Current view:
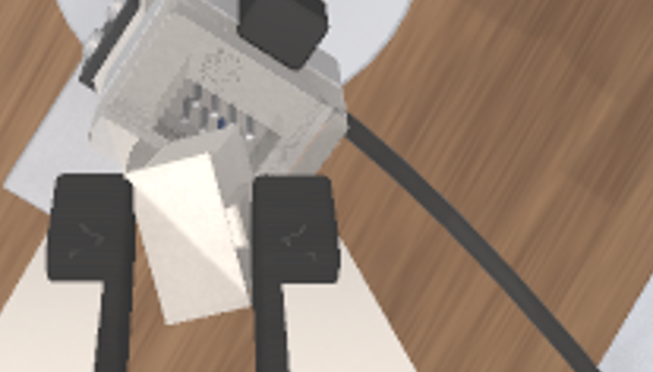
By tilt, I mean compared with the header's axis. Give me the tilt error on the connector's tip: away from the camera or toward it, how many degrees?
Away from the camera, 11°
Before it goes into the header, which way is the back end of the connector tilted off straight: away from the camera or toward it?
The back end is tilted 11° toward the camera.
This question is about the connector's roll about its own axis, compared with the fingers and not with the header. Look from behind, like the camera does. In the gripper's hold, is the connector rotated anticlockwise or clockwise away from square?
It's rotated anticlockwise by 16 degrees.
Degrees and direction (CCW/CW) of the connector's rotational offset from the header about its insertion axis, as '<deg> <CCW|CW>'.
41 CW
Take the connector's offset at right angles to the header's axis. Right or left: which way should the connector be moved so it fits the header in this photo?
left
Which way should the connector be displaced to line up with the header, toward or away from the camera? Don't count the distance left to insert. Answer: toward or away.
away
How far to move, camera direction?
1.4 mm away from the camera.
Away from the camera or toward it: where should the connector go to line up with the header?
Away from it
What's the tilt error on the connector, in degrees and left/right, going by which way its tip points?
7° right
